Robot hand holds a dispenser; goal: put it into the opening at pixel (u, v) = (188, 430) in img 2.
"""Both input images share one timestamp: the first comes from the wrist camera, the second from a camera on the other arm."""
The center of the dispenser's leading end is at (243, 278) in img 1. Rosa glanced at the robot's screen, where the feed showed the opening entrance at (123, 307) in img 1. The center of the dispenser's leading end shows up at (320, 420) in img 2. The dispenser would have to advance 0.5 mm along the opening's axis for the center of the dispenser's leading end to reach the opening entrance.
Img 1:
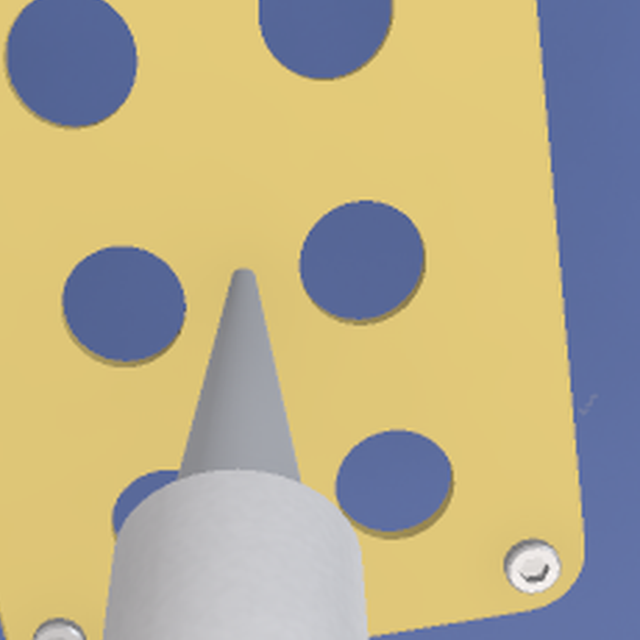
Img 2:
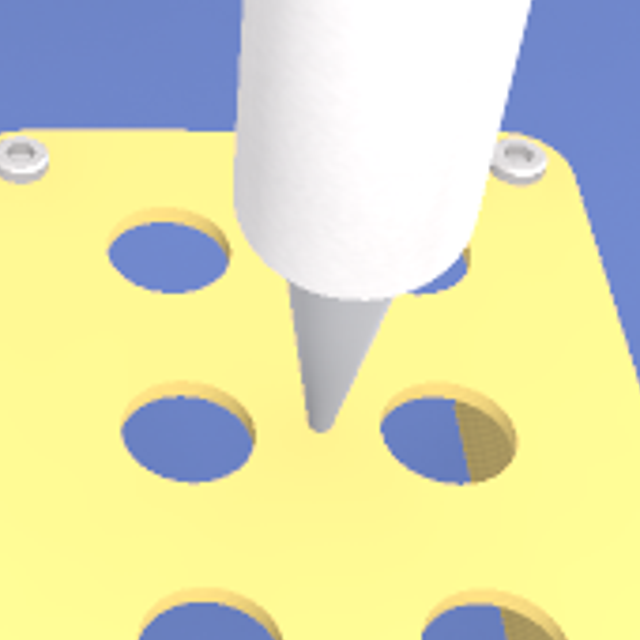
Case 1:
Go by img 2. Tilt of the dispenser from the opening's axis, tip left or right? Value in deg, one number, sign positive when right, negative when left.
2

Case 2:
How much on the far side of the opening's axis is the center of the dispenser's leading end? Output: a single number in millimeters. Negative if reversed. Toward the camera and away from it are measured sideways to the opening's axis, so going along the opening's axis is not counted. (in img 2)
3.2

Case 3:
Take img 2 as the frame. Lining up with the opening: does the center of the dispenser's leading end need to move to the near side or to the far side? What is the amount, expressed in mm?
Near side, 3.2 mm

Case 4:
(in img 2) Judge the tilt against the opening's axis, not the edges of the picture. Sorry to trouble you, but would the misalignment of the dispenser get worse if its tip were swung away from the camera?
Yes

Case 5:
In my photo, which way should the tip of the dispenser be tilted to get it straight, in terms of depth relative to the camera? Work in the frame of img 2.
Toward the camera
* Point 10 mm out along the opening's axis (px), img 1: (117, 338)
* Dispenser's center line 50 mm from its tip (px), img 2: (368, 101)
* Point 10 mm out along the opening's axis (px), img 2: (198, 350)
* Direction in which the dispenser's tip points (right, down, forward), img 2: [0.10, 0.51, 0.86]
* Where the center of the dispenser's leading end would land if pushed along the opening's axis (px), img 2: (319, 424)
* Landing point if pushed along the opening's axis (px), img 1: (243, 277)

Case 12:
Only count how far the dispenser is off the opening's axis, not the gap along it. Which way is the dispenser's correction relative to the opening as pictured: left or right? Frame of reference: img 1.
Left

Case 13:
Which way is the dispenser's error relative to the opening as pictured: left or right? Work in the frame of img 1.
Right
